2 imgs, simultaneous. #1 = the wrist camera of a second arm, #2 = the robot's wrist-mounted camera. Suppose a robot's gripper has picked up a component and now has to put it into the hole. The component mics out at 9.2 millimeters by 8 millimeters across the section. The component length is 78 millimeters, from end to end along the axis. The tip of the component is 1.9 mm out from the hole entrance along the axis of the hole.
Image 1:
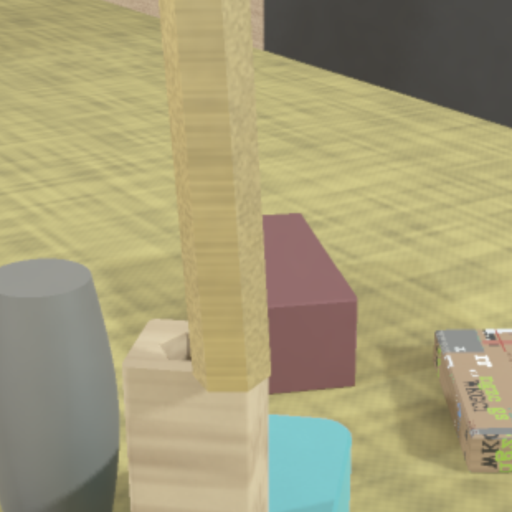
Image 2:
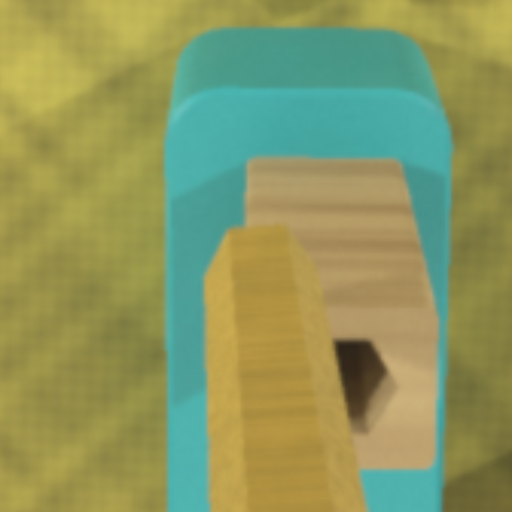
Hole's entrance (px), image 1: (197, 345)
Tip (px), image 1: (231, 374)
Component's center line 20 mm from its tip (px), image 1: (220, 215)
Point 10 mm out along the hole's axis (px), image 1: (195, 272)
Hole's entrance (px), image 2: (340, 388)
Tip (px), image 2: (260, 273)
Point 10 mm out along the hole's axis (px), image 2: (346, 451)
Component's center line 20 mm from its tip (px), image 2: (273, 379)
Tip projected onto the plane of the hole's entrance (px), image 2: (260, 263)
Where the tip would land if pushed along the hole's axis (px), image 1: (232, 389)
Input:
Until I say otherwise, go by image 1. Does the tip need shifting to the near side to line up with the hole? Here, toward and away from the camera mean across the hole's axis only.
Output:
No
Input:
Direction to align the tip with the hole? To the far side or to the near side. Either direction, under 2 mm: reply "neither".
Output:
Far side
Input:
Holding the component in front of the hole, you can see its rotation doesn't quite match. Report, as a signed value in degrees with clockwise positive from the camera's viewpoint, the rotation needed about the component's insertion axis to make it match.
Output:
+4 degrees
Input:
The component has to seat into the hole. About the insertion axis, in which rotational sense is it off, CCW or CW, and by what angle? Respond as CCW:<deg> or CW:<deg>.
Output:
CCW:4
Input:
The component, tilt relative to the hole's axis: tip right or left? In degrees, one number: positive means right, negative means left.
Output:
3
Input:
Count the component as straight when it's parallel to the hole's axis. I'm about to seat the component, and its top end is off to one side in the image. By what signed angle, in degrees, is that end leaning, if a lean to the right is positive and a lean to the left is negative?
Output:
-3°
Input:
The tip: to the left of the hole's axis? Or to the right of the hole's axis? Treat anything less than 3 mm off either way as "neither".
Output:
Right
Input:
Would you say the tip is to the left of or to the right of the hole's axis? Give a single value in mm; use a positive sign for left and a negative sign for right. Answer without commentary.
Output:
-4.1
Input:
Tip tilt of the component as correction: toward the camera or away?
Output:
As correction, the tip should be tilted 3° toward the camera.
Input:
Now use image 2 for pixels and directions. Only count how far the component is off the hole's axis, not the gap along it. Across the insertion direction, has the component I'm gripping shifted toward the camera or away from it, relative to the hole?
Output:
It has shifted toward the camera.
